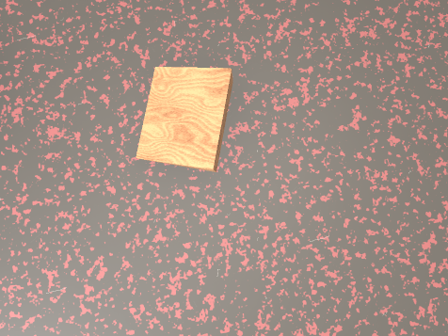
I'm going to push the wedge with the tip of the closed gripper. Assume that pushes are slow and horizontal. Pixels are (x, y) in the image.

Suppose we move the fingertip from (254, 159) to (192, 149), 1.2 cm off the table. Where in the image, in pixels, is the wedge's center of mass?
(194, 118)

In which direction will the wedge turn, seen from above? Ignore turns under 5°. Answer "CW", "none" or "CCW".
CW
